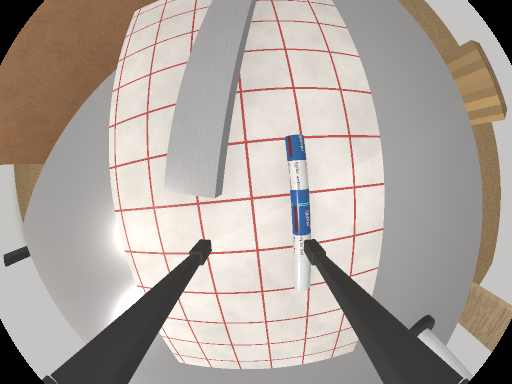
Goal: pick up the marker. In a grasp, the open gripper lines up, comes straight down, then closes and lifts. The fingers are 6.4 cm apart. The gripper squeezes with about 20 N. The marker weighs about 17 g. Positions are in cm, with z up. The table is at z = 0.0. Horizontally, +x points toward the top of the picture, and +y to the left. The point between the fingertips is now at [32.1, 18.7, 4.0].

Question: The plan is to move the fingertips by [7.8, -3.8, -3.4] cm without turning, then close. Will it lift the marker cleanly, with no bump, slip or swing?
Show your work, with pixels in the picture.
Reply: Open fingertips: [265, 138] and [337, 142]
Their height above the table: 0.6 cm
Way in: clear.
The fingers overlap it by 1.0 cm from their tips.
Width at the pads: 1.5 cm
Once gripped, the pads press on it head-on.
Weight: about 17 g
Center of mass: [301, 219], 6.9 cm horizontally from the middle of where it's gripped
The pads can hold that.
Answer: Yes
